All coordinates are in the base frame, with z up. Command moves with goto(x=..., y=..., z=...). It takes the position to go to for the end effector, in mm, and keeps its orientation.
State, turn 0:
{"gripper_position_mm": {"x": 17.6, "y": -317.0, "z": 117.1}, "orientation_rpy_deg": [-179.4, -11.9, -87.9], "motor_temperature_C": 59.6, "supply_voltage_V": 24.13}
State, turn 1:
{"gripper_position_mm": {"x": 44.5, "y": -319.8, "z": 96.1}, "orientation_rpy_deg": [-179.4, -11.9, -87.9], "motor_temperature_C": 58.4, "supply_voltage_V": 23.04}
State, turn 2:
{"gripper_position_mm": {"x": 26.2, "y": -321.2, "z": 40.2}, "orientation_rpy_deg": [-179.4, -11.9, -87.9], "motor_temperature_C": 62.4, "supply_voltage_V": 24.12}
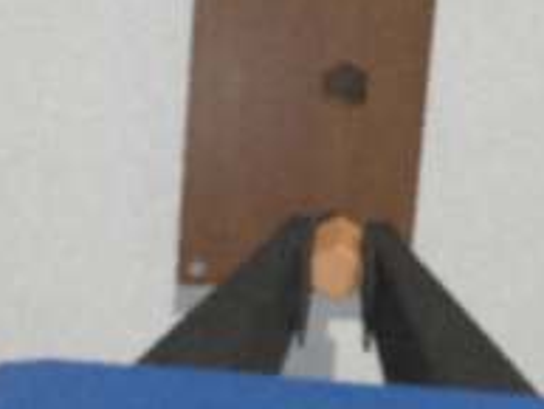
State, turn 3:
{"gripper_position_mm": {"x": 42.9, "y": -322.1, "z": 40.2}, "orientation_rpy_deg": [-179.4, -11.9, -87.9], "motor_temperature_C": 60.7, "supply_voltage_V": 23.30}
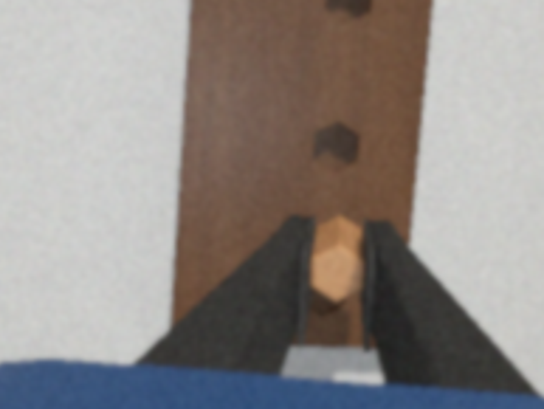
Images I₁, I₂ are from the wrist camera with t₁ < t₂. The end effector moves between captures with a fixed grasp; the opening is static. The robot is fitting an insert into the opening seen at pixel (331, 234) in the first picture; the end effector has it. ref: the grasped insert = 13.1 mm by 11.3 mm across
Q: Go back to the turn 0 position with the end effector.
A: goto(x=17.6, y=-317.0, z=117.1)
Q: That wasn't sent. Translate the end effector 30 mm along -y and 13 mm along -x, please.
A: goto(x=29.9, y=-352.1, z=40.2)
